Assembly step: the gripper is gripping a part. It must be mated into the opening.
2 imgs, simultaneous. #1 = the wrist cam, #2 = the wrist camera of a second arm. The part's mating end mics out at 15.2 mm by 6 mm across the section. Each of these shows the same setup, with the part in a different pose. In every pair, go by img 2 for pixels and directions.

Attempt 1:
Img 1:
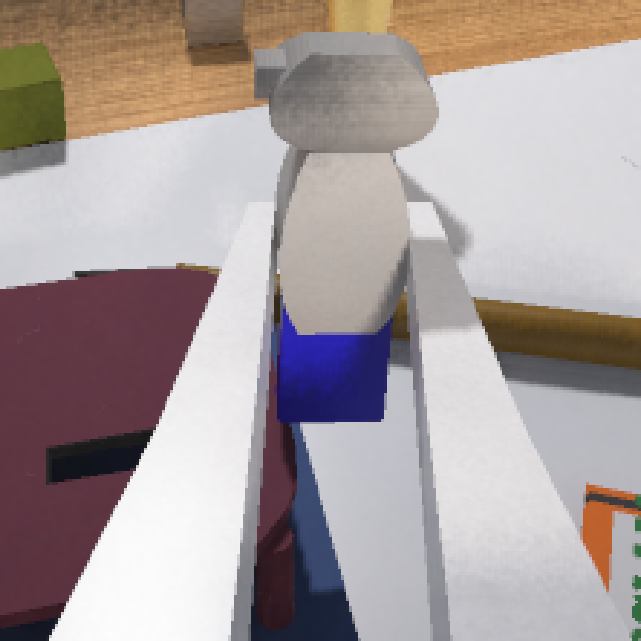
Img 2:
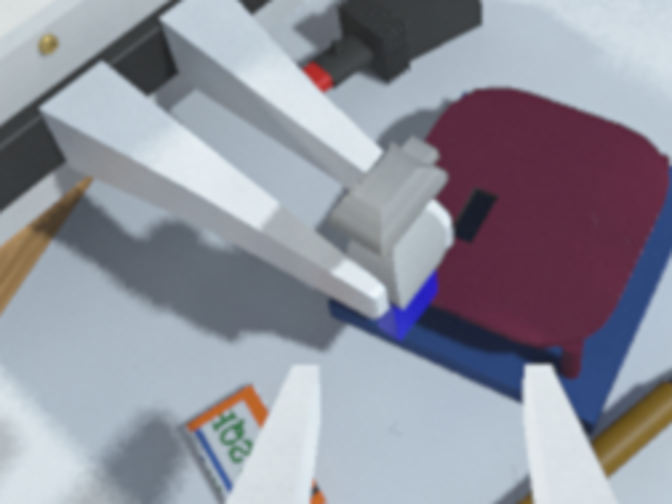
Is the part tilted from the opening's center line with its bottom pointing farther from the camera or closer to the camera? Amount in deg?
Farther, 4 degrees

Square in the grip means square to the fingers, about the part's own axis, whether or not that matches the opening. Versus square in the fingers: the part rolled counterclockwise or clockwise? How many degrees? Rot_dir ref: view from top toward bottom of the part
Counterclockwise, 5 degrees

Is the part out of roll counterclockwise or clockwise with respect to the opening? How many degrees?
Clockwise, 8 degrees

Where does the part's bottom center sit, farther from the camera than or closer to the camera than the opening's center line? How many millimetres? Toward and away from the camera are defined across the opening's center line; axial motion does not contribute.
Closer, 26.7 mm

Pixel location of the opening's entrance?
(473, 214)

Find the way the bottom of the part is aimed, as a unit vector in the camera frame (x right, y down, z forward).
[0.07, 0.57, 0.82]

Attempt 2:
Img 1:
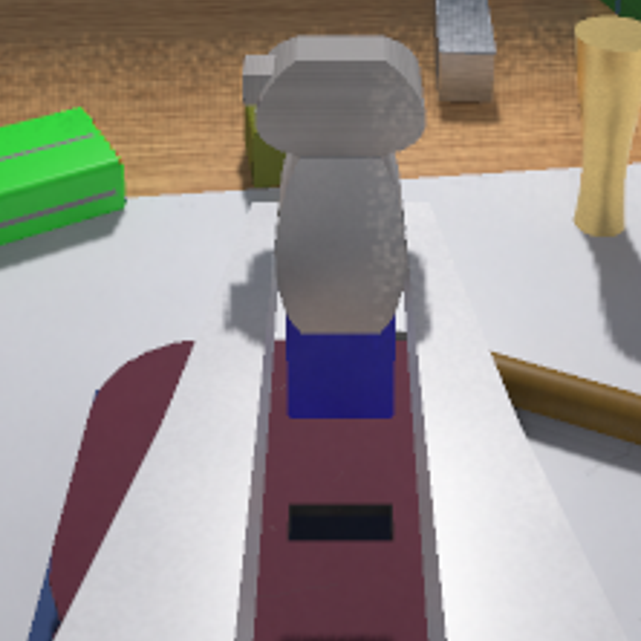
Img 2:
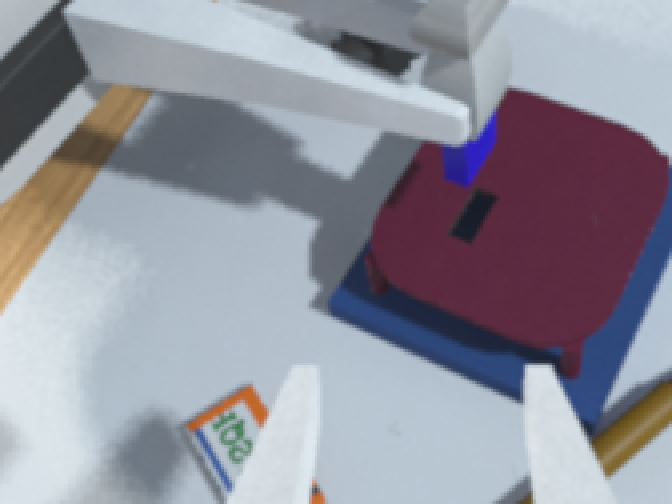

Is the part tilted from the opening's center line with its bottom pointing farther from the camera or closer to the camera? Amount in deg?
0 degrees

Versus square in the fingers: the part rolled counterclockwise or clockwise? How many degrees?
0 degrees

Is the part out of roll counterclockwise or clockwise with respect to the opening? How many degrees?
0 degrees

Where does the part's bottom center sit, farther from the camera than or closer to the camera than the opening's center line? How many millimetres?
0.0 mm

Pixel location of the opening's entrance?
(473, 214)

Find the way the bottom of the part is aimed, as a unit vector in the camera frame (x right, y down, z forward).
[0.06, 0.63, 0.78]
